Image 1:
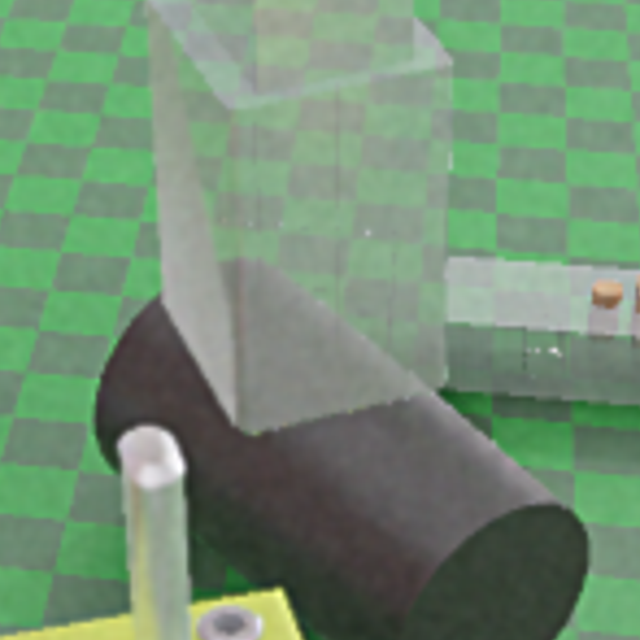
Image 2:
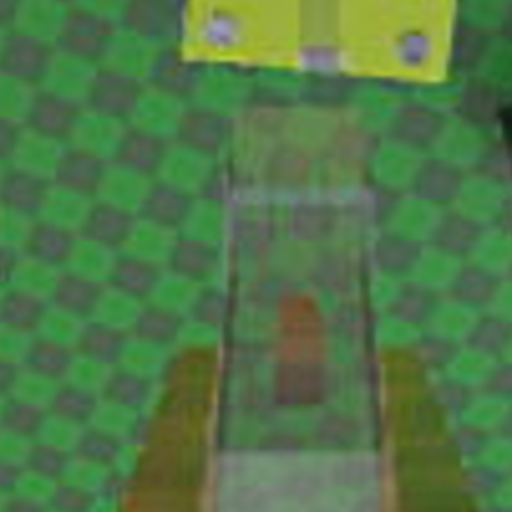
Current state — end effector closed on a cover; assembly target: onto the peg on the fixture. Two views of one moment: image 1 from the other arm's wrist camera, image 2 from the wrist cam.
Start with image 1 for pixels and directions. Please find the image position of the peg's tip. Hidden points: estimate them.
(150, 445)

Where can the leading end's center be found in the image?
(300, 344)

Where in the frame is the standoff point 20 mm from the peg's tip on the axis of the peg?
(133, 185)

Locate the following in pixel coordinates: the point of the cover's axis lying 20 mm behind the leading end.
(294, 66)

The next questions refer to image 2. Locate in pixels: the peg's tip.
(321, 62)

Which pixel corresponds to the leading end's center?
(299, 156)

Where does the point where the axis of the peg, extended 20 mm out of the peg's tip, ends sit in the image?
(324, 125)

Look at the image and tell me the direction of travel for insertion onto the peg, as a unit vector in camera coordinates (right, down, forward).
[0.00, -0.44, 0.90]

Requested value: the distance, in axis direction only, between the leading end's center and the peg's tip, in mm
8 mm

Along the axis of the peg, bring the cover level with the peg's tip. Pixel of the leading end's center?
(299, 132)

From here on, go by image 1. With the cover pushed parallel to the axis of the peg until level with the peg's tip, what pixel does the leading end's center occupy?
(302, 439)

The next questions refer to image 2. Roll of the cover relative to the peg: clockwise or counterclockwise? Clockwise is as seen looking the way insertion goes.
counterclockwise

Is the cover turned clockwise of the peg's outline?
No.

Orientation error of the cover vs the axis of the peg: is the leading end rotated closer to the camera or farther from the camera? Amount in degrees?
0°

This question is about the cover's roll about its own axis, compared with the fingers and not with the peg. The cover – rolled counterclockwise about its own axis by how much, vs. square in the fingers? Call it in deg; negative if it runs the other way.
0

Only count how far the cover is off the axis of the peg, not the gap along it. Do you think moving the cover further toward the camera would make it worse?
No

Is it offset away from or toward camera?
Away
